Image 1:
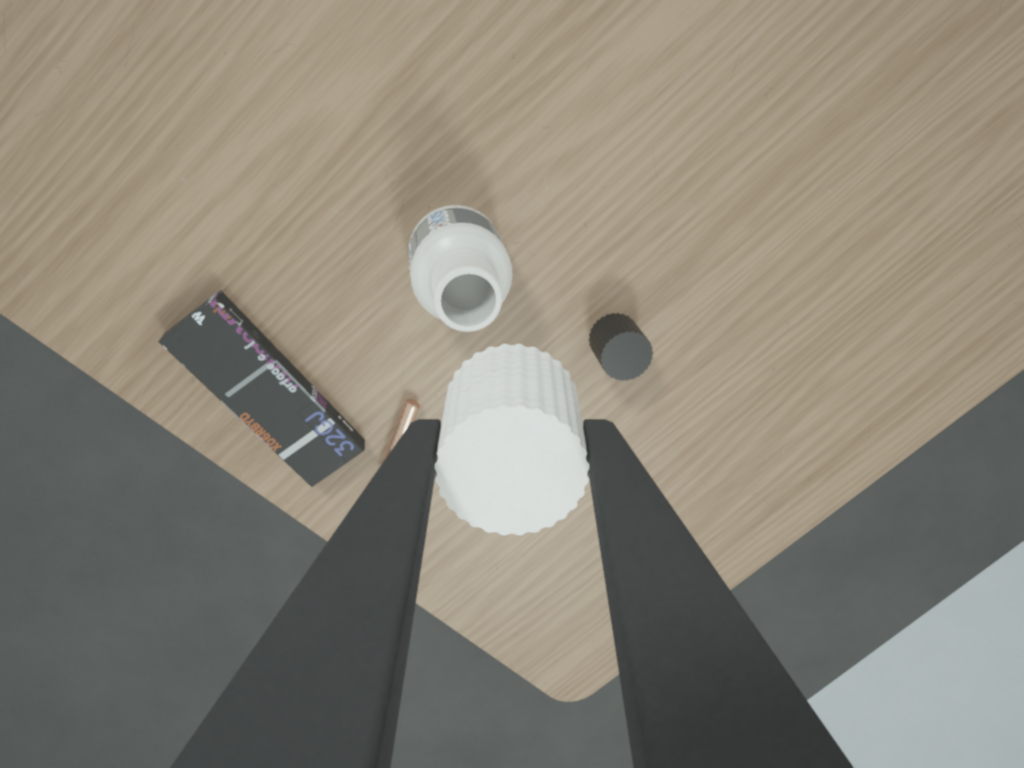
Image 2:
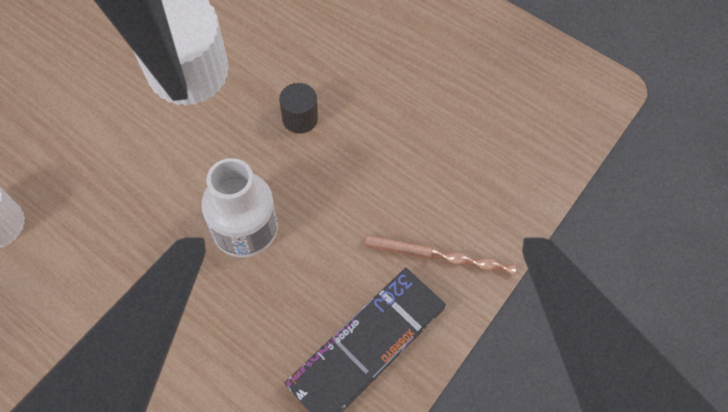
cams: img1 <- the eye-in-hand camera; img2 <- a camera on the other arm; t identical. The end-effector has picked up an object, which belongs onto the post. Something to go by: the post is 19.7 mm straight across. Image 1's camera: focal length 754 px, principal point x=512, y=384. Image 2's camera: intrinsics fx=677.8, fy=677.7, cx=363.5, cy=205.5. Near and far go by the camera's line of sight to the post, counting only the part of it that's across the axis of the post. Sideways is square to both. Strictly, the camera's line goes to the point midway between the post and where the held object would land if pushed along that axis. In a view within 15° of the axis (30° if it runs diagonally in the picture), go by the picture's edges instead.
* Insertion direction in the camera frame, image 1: [-0.14, -0.44, 0.89]
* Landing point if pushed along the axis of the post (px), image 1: x=476, y=289
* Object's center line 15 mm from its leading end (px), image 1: x=511, y=442

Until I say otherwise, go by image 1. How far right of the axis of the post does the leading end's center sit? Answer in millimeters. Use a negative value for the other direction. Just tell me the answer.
3.1

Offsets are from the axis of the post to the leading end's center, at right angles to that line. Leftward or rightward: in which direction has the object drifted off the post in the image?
Rightward
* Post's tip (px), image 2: x=229, y=177

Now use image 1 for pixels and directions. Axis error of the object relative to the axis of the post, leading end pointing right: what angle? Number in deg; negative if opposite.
8
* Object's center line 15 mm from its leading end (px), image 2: x=178, y=44
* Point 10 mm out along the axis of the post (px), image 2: x=226, y=165

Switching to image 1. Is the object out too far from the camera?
No

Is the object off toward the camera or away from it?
toward
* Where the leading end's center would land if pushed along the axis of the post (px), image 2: x=221, y=173
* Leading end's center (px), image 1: x=511, y=404
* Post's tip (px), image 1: x=468, y=300
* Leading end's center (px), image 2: x=187, y=68
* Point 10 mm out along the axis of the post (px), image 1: x=471, y=312

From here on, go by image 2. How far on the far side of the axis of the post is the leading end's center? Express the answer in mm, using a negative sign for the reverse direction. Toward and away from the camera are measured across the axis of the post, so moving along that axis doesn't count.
2.9
